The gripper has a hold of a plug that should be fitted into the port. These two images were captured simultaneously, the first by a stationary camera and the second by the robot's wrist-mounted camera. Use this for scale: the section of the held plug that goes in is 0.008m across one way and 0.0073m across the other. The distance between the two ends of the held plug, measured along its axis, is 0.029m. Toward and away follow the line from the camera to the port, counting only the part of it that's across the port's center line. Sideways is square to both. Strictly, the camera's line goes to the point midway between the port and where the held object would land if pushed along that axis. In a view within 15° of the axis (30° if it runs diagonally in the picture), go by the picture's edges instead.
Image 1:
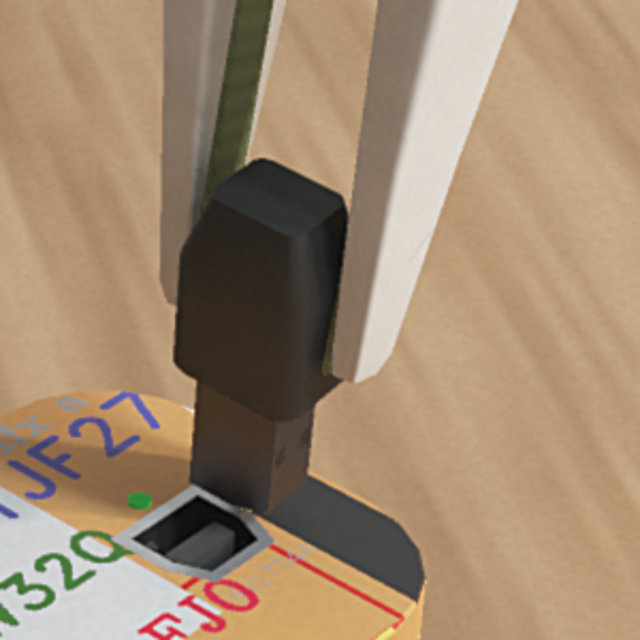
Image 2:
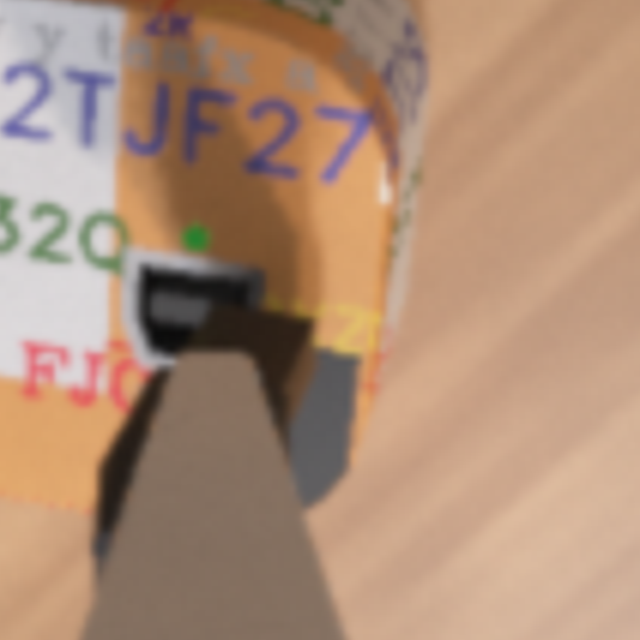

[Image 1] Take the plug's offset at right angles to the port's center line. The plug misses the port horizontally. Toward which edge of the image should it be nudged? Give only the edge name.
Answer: left
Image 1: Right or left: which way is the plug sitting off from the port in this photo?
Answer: right
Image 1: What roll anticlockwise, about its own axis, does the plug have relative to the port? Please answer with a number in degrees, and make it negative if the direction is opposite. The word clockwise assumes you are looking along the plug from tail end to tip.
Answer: 3.8
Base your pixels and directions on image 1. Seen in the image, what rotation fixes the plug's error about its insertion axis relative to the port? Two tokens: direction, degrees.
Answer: clockwise 3.8
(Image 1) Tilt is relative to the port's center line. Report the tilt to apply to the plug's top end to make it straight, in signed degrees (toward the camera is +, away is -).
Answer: -5.4°
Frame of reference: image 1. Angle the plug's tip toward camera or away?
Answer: toward
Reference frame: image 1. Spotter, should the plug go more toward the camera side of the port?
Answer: Yes
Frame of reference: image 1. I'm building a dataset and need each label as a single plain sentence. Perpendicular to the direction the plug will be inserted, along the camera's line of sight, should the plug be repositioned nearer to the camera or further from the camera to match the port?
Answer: It should be repositioned nearer to the camera.
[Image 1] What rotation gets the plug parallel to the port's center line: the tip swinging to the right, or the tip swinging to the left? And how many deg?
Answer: right, 1.5°
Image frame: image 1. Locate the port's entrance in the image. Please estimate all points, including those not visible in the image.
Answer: (199, 536)
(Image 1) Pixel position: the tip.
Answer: (252, 479)
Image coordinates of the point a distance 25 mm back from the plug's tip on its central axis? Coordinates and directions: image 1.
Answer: (274, 240)
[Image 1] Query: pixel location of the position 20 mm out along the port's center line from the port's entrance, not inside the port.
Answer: (208, 334)
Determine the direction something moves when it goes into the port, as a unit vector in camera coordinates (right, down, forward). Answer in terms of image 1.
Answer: [-0.05, 0.79, 0.62]
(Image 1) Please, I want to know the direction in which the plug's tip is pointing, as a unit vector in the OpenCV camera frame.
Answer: [-0.08, 0.72, 0.69]
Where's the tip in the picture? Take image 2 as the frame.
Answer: (265, 349)
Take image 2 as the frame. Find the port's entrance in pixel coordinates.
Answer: (191, 316)
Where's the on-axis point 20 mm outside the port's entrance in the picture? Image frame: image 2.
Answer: (125, 452)
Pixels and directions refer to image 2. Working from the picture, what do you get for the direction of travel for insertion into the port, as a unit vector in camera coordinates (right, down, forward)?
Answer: [0.21, -0.43, 0.88]
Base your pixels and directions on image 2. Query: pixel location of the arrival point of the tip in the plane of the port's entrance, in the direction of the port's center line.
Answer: (272, 333)
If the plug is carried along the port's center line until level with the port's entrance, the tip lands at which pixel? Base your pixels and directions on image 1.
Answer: (250, 505)
